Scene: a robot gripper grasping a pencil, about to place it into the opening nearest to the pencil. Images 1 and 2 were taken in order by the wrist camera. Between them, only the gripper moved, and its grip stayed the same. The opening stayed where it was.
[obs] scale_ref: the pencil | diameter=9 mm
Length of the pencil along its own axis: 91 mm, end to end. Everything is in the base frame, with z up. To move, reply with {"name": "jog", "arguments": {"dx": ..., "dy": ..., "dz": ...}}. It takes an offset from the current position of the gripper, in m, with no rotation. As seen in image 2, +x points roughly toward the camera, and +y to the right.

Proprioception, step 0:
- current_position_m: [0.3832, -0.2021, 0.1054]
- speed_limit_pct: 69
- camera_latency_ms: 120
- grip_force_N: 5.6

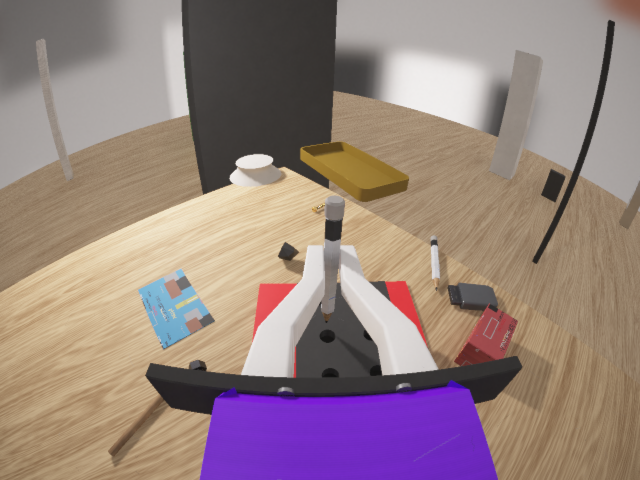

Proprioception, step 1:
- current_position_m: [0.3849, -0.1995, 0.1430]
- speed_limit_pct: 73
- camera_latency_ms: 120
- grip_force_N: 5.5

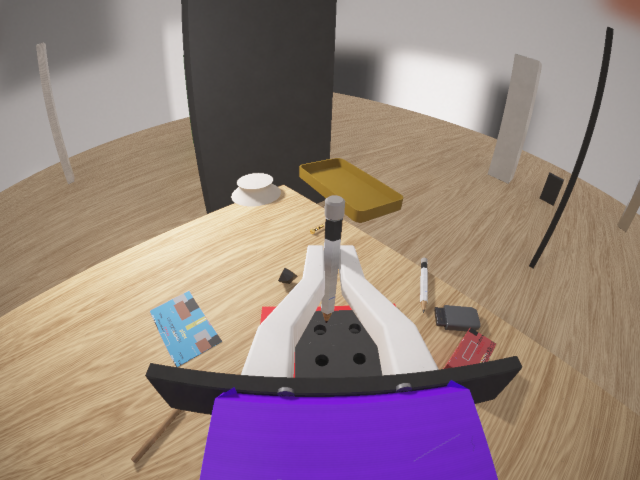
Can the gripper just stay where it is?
{"name": "jog", "arguments": {"dx": 0.0000, "dy": 0.0000, "dz": 0.0000}}
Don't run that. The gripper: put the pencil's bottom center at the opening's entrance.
{"name": "jog", "arguments": {"dx": 0.0050, "dy": -0.0009, "dz": -0.0433}}
